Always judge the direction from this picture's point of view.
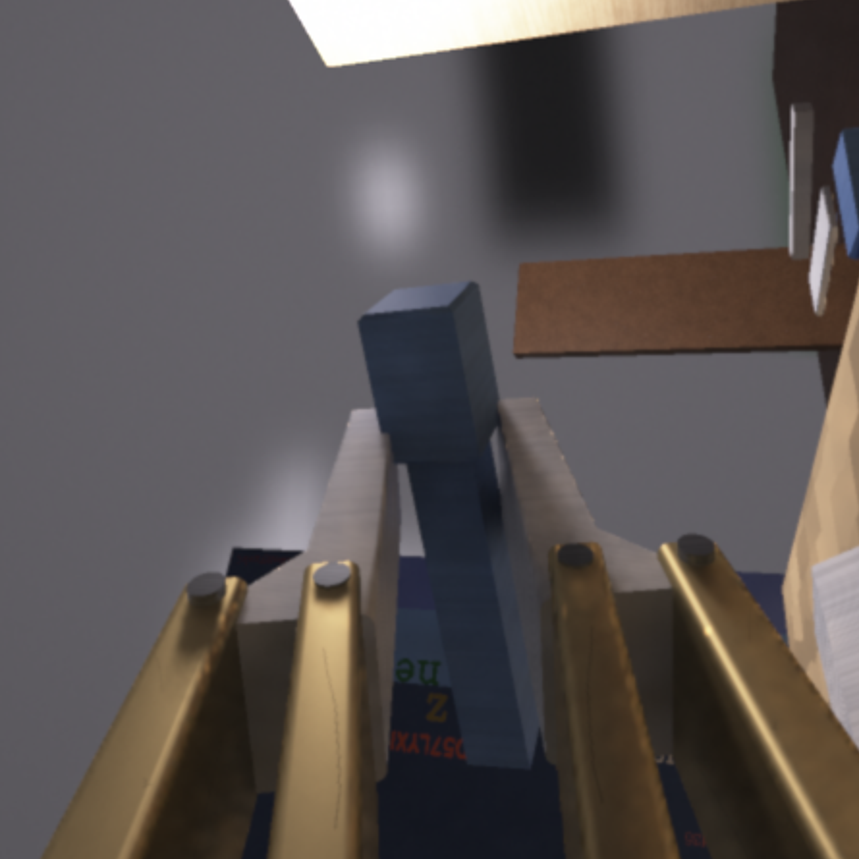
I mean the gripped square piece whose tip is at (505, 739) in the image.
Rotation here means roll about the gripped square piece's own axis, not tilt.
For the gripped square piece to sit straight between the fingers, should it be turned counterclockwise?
yes
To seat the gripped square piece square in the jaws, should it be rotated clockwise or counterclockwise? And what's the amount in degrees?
18° counterclockwise
